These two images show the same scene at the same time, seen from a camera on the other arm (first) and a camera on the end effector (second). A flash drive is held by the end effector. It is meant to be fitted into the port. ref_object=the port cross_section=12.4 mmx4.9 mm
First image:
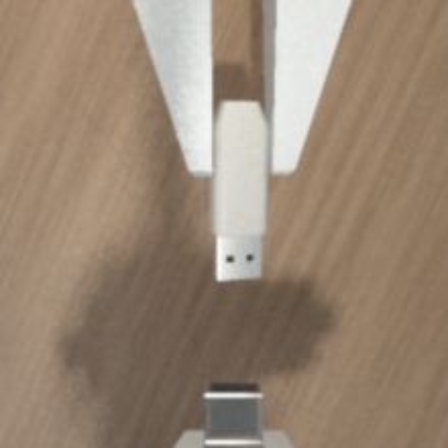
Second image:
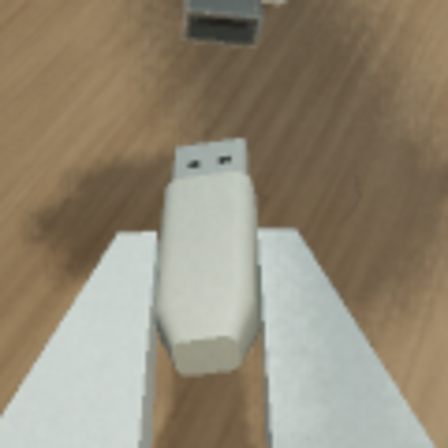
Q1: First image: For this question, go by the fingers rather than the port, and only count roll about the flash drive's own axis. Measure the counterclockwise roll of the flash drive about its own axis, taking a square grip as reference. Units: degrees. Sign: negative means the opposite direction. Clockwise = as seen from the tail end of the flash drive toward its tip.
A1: 9
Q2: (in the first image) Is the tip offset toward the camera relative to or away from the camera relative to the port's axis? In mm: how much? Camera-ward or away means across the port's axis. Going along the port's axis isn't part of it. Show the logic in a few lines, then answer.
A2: The first image: tip at (237, 277), port at (234, 388)
The second image: tip at (212, 152), port at (221, 29)
Let g be the gap along the axis, d the offset away from the first image's camera, and s the offset to the right in the first image
s ≈ 0.9 mm
In the first image it looks 28.3 mm out along the axis: 0.89 g + 0.45 d = 28.3
In the second image it looks 20.8 mm out along the axis: 0.51 g + 0.85 d - 0.09 s = 20.8
Solving: g = 27.8 mm, d = 7.9 mm
So: away, 7.9 mm
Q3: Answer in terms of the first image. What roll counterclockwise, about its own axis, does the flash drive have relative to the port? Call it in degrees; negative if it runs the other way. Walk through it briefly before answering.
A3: Across its tip, its midline runs from (215, 278) to (259, 275)
Matched to the port, that would run from (214, 276) to (260, 277)
So it's rolled about 17° counterclockwise
So: 17
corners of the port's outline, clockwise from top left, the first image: (210, 384), (257, 384), (258, 392), (209, 392)
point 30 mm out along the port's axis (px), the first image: (233, 277)
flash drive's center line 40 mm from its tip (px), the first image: (239, 121)
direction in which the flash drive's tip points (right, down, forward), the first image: [-0.01, 0.97, 0.25]
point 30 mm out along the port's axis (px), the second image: (222, 123)
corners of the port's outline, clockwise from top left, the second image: (190, 15), (255, 21), (252, 43), (188, 37)
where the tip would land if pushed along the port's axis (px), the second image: (212, 63)
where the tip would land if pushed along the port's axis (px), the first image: (237, 375)
